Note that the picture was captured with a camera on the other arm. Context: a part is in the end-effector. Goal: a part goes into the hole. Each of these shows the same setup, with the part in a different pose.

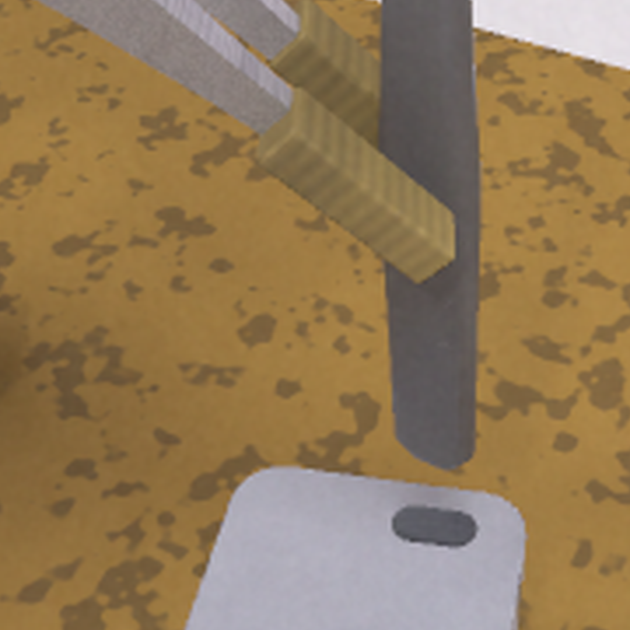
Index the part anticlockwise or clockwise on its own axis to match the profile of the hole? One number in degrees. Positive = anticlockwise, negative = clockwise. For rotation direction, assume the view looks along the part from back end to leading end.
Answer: 19

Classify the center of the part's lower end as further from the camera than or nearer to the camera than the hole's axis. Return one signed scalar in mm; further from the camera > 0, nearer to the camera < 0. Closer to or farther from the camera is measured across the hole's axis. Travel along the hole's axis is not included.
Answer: -0.1

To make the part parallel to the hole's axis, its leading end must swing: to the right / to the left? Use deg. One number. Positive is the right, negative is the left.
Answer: 0

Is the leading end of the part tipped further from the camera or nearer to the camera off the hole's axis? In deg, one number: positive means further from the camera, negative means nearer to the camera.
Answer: -1

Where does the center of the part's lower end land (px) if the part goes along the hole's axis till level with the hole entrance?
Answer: (436, 526)

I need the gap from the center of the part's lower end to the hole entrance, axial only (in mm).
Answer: 21.5 mm

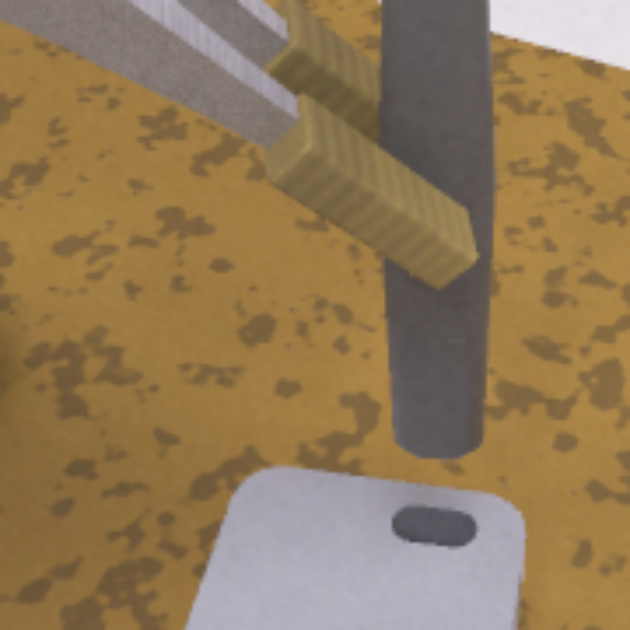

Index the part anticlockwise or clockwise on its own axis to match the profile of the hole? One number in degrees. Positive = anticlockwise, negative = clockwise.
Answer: -7

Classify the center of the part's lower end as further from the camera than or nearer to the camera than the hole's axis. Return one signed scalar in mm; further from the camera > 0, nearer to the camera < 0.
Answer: -4.0

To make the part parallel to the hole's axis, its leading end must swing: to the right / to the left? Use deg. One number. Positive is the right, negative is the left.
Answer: 0

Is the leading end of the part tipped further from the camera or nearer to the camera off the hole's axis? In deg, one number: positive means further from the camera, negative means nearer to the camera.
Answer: 4

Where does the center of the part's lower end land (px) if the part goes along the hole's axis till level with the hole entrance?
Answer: (440, 544)

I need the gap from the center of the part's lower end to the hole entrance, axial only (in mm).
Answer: 28.3 mm

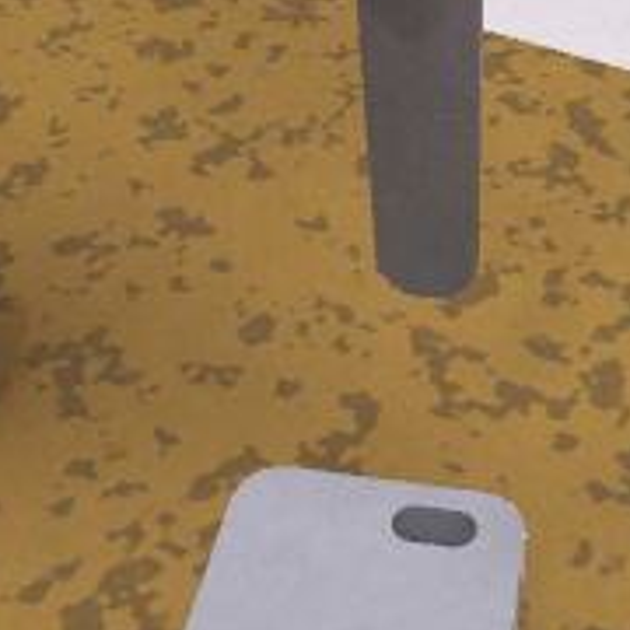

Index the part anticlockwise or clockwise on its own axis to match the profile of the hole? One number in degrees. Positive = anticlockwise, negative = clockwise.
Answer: 0

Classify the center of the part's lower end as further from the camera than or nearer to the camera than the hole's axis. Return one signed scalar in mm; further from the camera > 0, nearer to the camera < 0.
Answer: 0.0

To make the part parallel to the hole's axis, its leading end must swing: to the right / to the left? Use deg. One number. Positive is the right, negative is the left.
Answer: 0

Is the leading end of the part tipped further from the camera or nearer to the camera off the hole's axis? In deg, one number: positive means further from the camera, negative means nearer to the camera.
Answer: 0

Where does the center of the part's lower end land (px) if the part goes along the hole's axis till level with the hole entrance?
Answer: (434, 526)

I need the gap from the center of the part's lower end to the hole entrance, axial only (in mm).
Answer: 60.9 mm

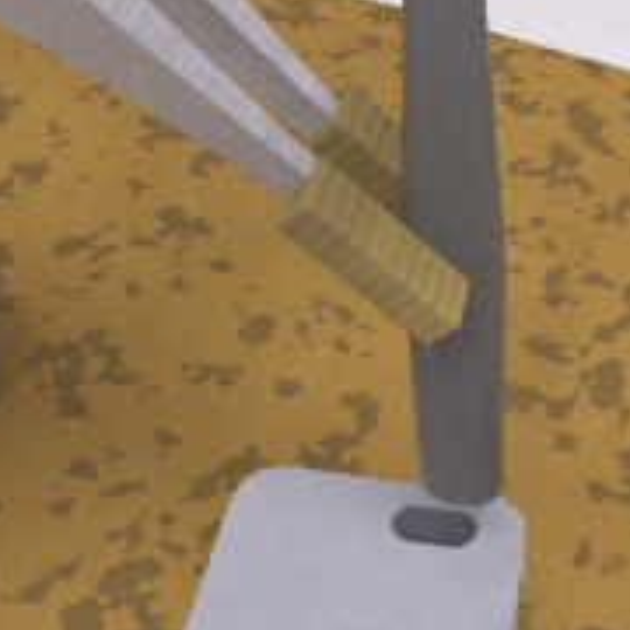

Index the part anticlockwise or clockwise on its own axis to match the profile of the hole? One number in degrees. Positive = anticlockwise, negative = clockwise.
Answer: -1

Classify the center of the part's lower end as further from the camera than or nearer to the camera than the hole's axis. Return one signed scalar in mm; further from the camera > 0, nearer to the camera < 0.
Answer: -1.0

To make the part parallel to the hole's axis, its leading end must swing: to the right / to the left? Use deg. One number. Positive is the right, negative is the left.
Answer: -1

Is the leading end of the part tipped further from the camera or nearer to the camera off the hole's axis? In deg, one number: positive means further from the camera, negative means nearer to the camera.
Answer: 1

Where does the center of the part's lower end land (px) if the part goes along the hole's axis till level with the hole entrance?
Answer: (462, 530)

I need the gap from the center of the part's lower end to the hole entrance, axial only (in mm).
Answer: 10.9 mm

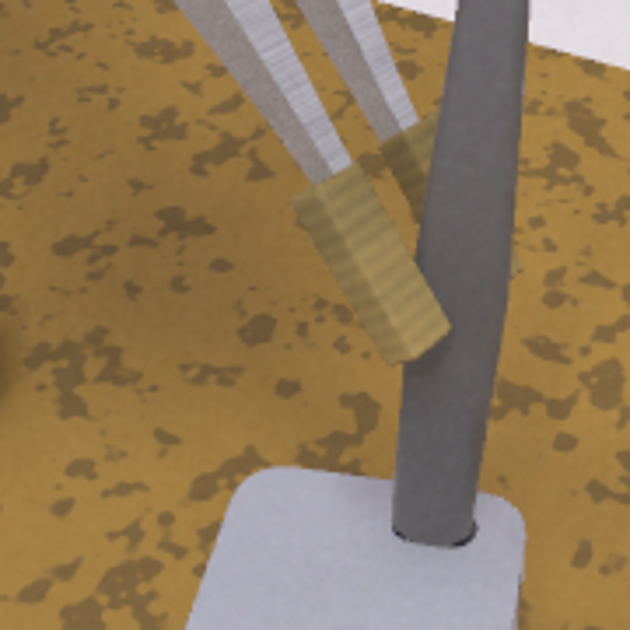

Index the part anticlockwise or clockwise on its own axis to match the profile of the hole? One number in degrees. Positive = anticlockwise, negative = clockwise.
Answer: -1

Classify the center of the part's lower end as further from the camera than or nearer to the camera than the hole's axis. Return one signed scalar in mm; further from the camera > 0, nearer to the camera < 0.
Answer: -3.3

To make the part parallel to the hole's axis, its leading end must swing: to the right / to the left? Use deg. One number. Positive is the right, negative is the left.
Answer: 5

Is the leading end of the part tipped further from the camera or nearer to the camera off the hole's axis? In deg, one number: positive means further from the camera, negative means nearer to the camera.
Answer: -4

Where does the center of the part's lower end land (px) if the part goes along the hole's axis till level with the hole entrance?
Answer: (429, 540)

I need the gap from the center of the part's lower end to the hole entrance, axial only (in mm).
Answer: 1.4 mm

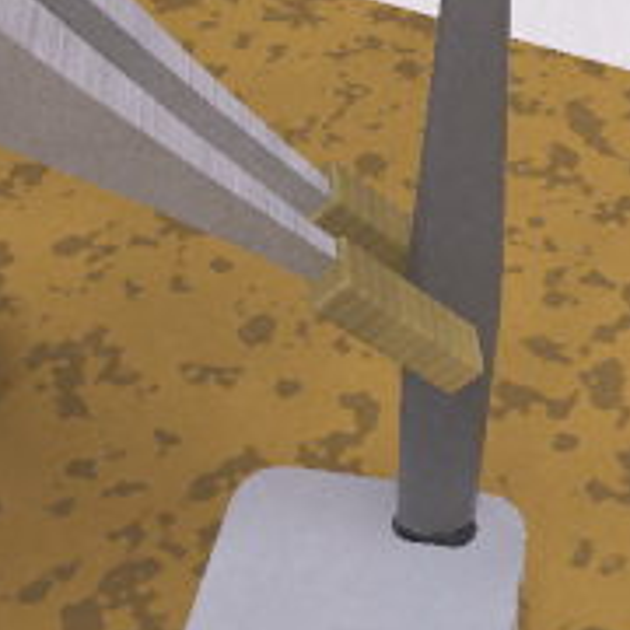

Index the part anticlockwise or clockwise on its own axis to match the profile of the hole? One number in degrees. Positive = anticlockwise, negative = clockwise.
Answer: -17

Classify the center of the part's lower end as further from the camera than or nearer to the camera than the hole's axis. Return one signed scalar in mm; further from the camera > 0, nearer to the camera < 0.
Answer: 0.0

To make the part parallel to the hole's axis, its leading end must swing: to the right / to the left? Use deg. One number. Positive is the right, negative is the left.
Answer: 3

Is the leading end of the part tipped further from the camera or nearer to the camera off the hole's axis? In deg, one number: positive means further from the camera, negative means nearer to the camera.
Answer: 1

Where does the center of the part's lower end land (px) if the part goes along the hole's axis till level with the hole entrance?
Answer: (435, 526)

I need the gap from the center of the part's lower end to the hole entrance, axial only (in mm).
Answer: 0.4 mm

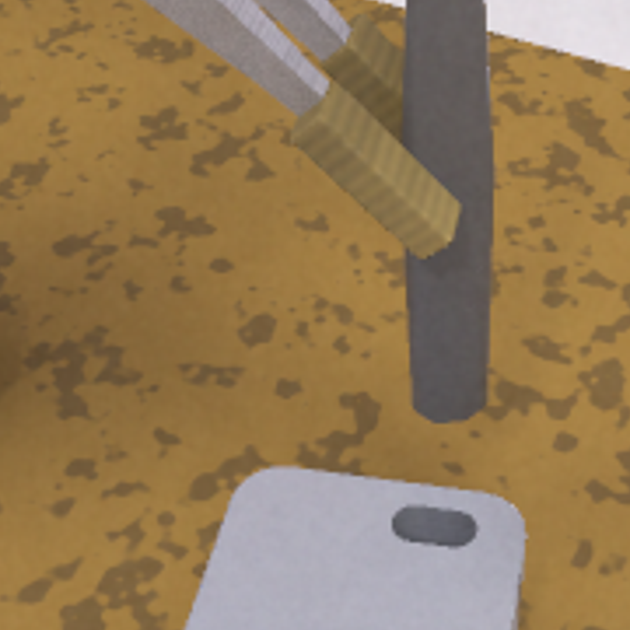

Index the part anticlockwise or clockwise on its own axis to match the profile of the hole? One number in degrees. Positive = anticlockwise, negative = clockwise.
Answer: -18

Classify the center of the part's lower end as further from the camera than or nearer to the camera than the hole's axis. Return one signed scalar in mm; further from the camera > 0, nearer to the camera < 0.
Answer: 21.6

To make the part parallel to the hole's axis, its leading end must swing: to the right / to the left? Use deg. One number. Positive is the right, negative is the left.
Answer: 0

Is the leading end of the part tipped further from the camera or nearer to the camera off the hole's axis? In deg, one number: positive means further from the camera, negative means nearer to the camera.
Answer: 1

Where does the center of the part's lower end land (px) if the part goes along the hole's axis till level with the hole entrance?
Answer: (450, 435)

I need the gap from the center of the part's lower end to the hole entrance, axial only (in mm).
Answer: 6.6 mm

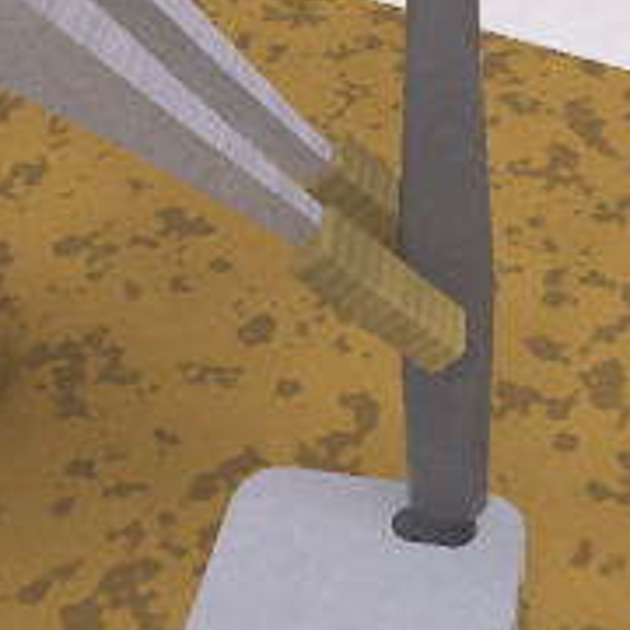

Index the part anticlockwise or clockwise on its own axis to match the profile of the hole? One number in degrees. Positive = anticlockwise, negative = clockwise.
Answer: 0

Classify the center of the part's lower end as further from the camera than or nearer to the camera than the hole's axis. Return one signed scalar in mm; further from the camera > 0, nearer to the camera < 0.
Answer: 2.2

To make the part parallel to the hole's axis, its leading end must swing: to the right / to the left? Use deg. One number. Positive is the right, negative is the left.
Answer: 0

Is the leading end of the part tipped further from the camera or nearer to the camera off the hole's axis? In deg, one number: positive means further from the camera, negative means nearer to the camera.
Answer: 0

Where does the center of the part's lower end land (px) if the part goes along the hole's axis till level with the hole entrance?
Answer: (448, 516)

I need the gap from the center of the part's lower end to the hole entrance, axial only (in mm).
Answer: 1.4 mm
